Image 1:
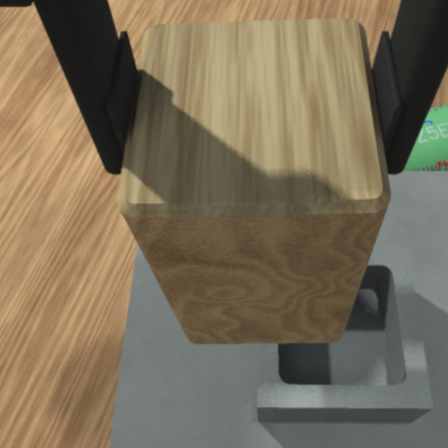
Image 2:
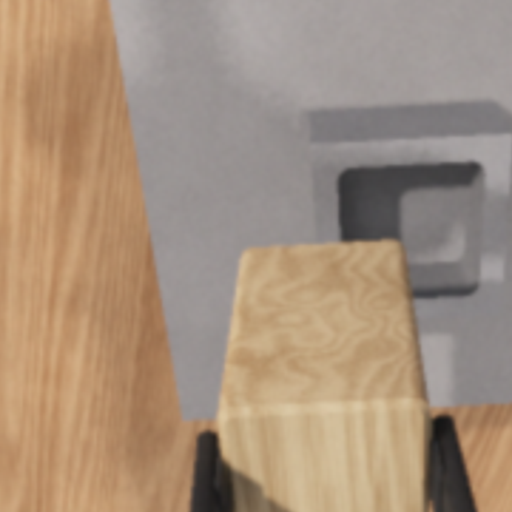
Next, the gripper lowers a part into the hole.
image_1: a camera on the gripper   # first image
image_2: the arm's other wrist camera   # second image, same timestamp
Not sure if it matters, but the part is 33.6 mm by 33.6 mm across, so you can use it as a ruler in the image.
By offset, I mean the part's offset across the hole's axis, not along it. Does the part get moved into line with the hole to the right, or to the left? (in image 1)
right
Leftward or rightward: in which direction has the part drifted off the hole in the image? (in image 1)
Leftward
